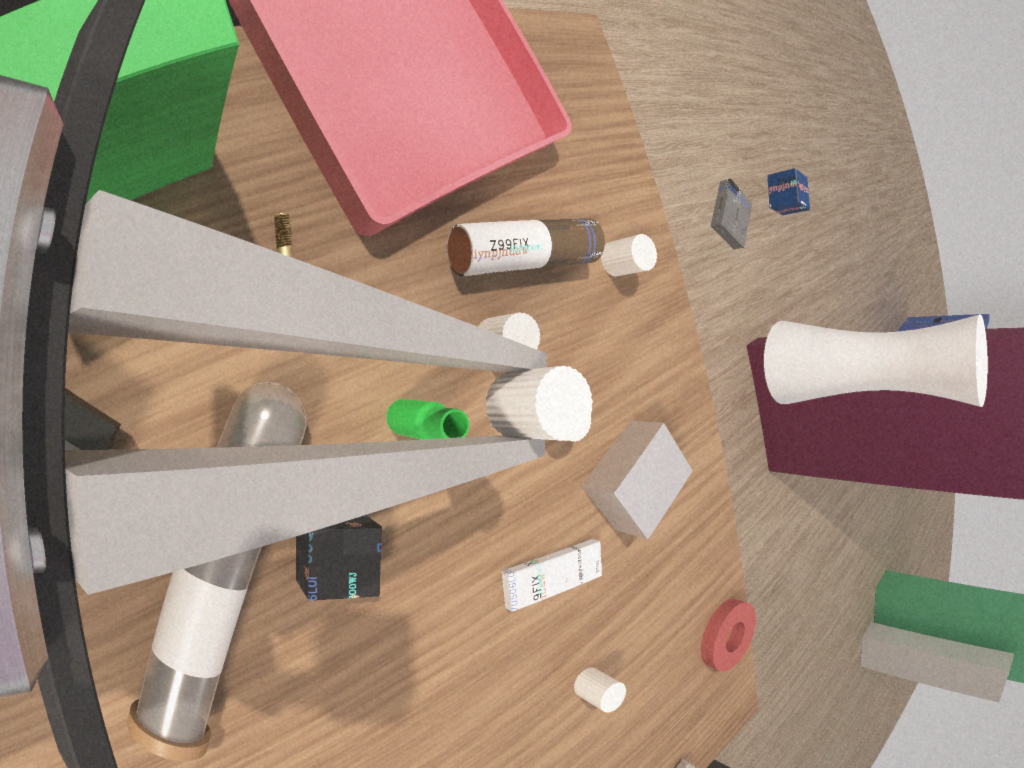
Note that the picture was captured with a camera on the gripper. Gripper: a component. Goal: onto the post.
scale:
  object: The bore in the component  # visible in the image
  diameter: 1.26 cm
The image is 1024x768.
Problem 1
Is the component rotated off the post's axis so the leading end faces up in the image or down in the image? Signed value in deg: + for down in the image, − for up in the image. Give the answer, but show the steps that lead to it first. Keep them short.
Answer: Leading end at (513, 404)
20 mm back along its center line: (561, 403)
If it were straight, that would be at (559, 407)
The difference has a component of 4.5 px up in the image
At about 4.13 px/mm, that's 4.5 / 4.13 = 1.1 mm
Its back end leans asin(1.1 / 20) = 3° that way, so its leading end points down in the image
=> 3
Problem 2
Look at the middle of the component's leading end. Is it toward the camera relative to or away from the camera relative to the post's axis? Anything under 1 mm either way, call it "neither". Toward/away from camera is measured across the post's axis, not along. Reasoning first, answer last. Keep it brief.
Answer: Leading end at (513, 404), post at (455, 425)
Gap along the axis ≈ 31.3 mm
Pushed straight on, it lands at (459, 400)
Its miss has a component of 1.2 px away from the camera
Scale that way ≈ 2.76 px/mm
Offset = 1.2 / 2.76 = 0.4 mm
=> neither
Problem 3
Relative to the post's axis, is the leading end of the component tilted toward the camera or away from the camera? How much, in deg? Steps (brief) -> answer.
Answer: Leading end at (513, 404)
20 mm back along its center line: (561, 403)
If it were straight, that would be at (559, 407)
The difference has a component of 1.3 px away from the camera
At about 3.23 px/mm, that's 1.3 / 3.23 = 0.4 mm
Its back end leans asin(0.4 / 20) = 1° that way, so its leading end points toward the camera
=> toward, 1°
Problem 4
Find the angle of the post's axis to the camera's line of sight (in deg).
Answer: 28°
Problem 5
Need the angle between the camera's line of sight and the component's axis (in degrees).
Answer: 35°
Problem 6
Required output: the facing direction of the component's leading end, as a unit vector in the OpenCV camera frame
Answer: [-0.58, 0.04, 0.81]
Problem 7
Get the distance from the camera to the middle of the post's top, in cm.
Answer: 17.7 cm
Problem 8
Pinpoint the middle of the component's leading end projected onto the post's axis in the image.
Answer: (508, 433)
